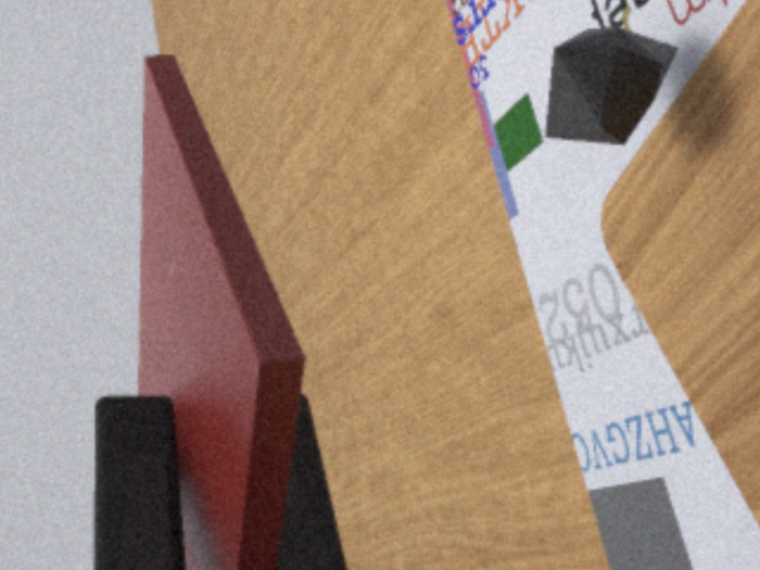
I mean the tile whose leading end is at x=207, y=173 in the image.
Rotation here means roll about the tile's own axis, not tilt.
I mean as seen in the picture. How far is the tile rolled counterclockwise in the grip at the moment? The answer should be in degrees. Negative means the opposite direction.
+8
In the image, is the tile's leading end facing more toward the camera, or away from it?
Toward
